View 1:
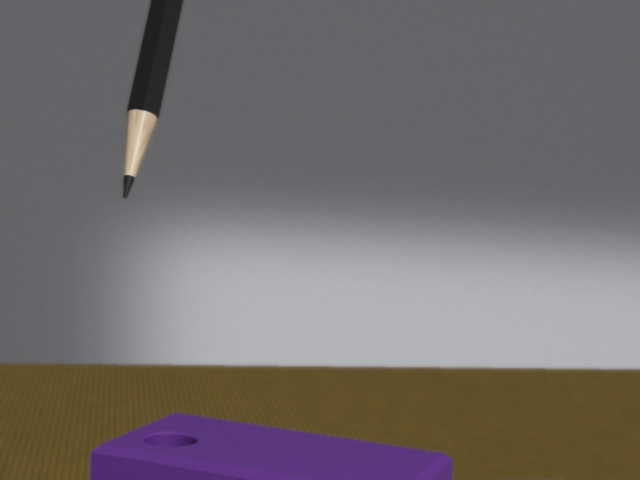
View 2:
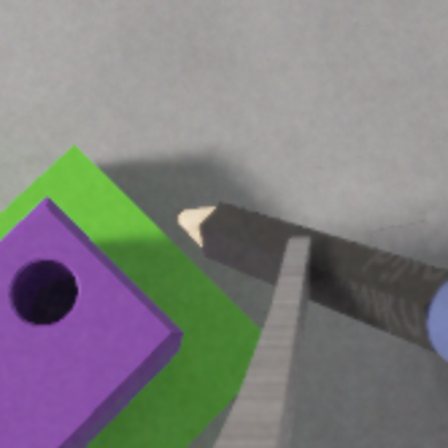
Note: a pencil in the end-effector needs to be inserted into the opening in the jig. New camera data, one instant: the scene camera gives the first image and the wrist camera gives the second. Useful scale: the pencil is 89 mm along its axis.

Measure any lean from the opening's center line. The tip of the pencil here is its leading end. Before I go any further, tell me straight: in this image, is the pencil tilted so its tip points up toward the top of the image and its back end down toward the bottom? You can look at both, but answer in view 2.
Yes
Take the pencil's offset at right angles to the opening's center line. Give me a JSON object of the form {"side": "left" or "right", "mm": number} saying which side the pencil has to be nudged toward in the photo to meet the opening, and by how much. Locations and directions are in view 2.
{"side": "left", "mm": 21.8}
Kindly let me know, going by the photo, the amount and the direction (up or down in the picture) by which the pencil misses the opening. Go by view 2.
Up, 6.9 mm
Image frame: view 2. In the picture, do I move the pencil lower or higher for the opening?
Move it lower in the picture.
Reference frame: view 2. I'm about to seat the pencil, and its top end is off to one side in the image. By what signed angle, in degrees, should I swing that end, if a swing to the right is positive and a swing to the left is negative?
-19°
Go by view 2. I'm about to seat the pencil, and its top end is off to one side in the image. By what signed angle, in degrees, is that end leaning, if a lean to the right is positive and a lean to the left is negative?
19°
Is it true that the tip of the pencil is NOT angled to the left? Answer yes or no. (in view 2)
no
